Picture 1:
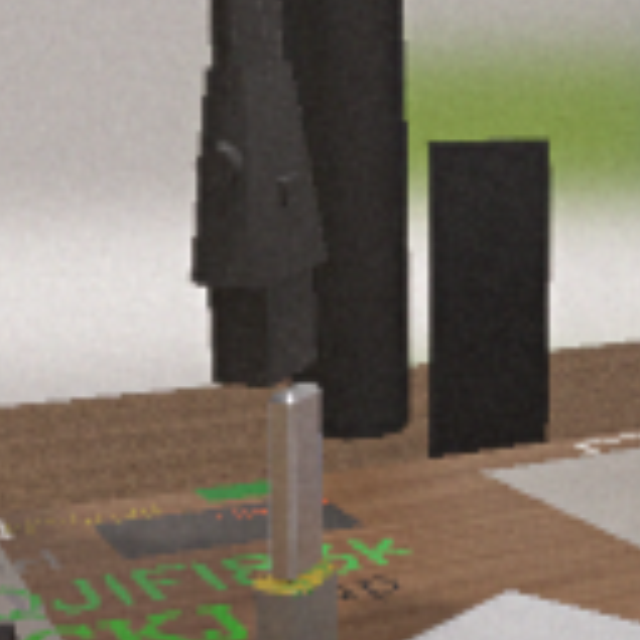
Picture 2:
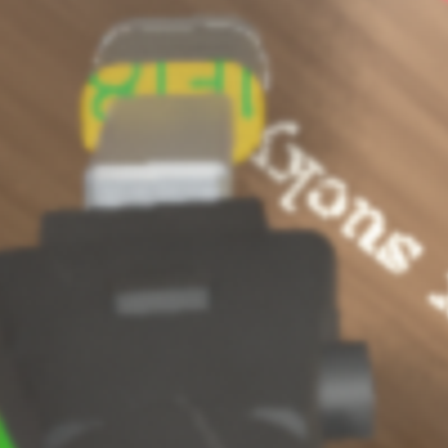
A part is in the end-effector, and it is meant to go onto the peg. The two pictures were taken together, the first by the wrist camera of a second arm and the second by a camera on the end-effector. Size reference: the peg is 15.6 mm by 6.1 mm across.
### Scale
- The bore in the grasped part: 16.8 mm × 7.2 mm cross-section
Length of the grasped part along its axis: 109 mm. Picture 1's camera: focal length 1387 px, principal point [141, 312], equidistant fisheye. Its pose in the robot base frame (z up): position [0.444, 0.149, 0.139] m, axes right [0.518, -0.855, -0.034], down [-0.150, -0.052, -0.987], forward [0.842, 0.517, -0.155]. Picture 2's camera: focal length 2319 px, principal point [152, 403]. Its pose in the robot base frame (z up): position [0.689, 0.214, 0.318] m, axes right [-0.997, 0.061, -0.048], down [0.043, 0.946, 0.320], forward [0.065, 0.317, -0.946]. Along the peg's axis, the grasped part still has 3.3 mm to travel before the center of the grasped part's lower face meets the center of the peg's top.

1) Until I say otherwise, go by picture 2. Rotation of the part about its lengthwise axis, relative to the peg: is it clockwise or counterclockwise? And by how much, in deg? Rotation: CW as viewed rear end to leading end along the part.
1° counterclockwise
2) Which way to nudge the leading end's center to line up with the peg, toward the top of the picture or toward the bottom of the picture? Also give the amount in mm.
7.1 mm up
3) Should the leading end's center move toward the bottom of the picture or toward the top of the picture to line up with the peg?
Up
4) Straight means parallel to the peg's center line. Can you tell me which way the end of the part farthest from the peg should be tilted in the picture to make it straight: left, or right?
Left
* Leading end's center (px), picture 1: [265, 371]
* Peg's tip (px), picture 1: [294, 389]
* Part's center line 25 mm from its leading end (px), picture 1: [259, 256]
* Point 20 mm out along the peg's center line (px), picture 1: [293, 296]
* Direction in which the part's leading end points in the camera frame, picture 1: [0.07, 0.97, 0.22]
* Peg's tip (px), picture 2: [156, 194]
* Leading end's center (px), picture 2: [155, 266]
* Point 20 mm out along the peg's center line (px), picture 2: [147, 242]
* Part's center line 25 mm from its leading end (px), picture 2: [162, 334]
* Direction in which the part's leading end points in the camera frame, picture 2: [-0.03, -0.31, 0.95]
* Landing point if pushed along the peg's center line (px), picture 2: [156, 258]
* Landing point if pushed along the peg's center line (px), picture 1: [265, 386]
